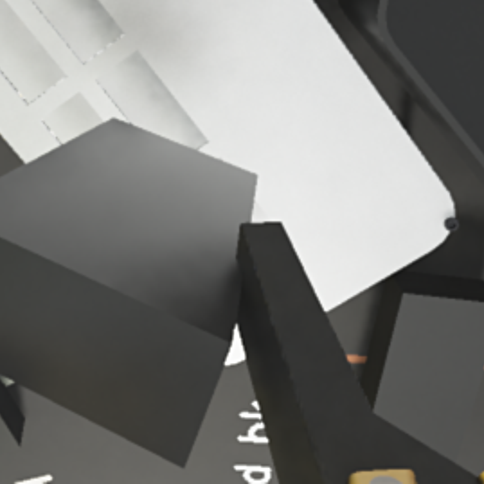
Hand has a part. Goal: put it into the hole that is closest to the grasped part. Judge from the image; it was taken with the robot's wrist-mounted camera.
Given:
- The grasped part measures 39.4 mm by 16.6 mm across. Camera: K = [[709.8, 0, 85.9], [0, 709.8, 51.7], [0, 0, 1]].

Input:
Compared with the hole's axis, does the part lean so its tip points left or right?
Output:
right
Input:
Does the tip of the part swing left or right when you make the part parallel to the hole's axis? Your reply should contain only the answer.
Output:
left
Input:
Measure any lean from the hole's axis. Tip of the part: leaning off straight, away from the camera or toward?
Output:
Away
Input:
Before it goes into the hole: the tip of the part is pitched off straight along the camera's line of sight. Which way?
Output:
Away from the lens
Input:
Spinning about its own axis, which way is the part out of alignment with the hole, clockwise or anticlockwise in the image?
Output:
It's out anticlockwise.
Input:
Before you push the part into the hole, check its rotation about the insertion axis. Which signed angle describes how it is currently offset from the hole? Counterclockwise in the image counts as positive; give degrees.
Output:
+35°
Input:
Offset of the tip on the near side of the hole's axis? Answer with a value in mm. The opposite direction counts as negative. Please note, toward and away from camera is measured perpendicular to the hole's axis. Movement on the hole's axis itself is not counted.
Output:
+2.0
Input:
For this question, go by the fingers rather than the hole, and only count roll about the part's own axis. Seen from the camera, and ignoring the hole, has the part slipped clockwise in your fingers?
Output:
Yes
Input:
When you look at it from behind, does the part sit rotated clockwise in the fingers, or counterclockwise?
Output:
clockwise
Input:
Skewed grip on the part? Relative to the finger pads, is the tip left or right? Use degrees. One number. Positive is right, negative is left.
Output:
+17
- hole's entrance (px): (152, 111)
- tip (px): (173, 174)
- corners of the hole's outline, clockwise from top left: (95, 80), (137, 49), (209, 142), (167, 170)
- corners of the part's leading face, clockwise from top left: (113, 116), (258, 174), (235, 234), (93, 175)
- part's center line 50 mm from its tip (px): (134, 227)
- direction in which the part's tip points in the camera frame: [0.26, -0.03, 0.96]
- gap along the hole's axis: 51.7 mm
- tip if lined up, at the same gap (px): (160, 183)
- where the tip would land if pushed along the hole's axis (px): (162, 104)
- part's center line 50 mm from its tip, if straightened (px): (190, 291)
